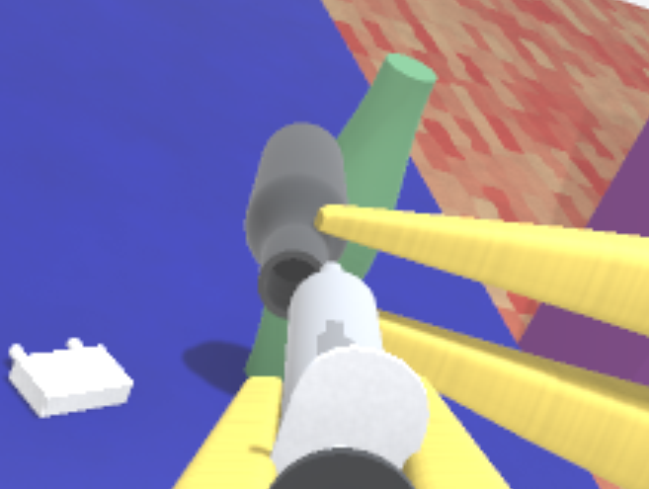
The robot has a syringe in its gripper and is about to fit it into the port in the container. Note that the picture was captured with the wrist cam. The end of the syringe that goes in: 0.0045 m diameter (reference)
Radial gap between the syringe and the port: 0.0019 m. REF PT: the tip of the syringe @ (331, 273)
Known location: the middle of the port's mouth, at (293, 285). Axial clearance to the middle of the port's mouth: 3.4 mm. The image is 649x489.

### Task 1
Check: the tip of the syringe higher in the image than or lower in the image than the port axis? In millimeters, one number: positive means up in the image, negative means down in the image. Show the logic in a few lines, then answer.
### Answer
Tip at (331, 273), port at (293, 285)
Gap along the axis ≈ 3.4 mm
Pushed straight in, it lands at (331, 269)
Its miss has a component of 16.6 px up in the image
Scale that way ≈ 6.44 px/mm
Offset = 16.6 / 6.44 = 2.6 mm
Answer: 2.6

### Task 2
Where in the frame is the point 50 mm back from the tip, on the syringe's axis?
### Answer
(335, 368)

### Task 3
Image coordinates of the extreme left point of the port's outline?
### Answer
(265, 285)

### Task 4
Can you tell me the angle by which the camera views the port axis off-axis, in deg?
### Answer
13°

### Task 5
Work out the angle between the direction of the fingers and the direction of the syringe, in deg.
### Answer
6°

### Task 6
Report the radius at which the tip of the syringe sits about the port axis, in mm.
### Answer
6.3 mm
